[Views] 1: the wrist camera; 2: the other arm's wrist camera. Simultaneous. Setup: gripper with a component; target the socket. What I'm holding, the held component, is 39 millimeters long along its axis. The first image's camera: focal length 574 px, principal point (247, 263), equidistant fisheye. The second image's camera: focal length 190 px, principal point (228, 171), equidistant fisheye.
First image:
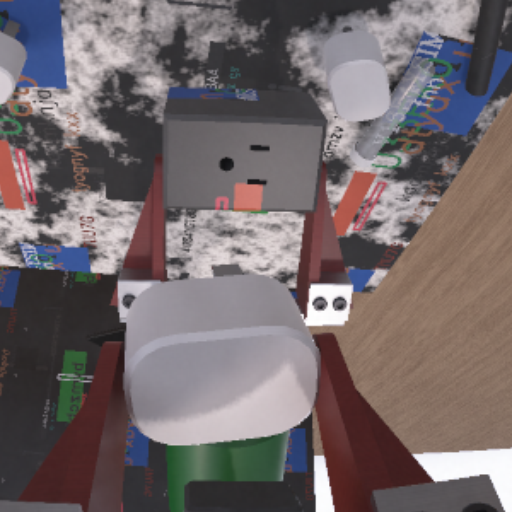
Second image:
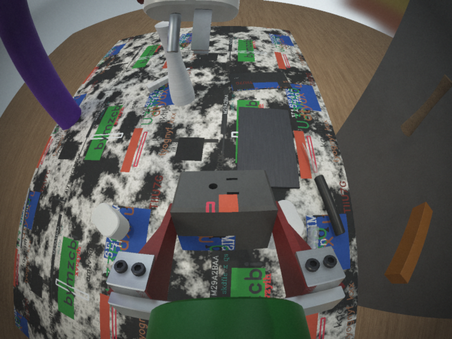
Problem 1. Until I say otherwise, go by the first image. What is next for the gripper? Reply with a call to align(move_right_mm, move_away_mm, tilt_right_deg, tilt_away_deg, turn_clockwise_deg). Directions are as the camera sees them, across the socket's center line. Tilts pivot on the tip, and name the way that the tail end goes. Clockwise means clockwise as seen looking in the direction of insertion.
align(13.9, -3.4, -6, 6, 4)
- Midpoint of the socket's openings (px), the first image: (243, 164)
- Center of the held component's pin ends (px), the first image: (204, 292)
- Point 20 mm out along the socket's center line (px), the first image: (247, 188)
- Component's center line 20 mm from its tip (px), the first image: (213, 336)
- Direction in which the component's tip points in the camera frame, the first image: [-0.16, -0.42, 0.89]
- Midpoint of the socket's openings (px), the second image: (223, 186)
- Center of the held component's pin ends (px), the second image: (187, 52)
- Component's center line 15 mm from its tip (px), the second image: (190, 17)
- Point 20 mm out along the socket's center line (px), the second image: (222, 155)
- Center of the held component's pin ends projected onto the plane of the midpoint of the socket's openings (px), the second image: (199, 192)
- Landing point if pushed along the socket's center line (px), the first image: (204, 177)
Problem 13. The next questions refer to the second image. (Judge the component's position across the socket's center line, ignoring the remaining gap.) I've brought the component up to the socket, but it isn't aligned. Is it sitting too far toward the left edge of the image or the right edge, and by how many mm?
The left edge, 13.7 mm
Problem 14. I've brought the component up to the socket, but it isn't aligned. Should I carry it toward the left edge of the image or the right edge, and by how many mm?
The right edge, 13.7 mm
